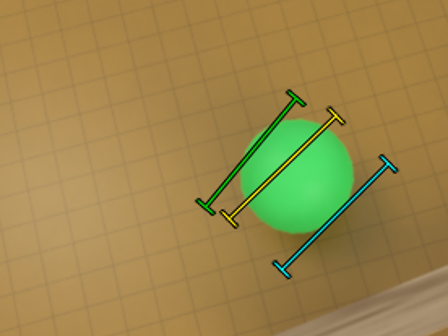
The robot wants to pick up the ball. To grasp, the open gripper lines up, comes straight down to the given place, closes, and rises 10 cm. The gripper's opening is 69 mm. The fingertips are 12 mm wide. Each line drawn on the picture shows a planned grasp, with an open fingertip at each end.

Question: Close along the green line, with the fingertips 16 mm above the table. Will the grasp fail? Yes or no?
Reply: Yes
